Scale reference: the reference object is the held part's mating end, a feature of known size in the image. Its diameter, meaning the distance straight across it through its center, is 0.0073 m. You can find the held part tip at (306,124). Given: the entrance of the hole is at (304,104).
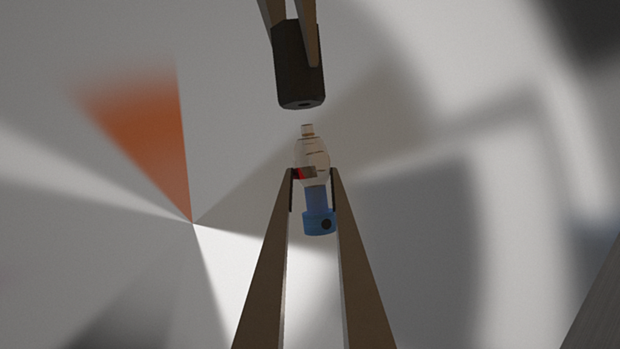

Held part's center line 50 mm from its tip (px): (318,213)
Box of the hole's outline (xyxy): [297, 103, 311, 106]
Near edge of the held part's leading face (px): (306,124)
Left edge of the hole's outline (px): (297,105)
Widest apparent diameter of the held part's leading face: 13 px
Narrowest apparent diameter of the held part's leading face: 2 px
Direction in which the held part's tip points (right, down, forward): [-0.13, -0.99, -0.05]
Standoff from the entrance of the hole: 12 mm
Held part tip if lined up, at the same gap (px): (306,125)
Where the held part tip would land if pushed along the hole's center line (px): (304,104)

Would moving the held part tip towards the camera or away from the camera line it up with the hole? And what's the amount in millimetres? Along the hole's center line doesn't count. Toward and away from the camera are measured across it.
Hard to tell from this view: probably between 7 mm towards and 4 mm away. I'd look again from closer, or from another side.

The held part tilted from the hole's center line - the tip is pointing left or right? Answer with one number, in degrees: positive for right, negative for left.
-1
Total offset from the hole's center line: 2 mm
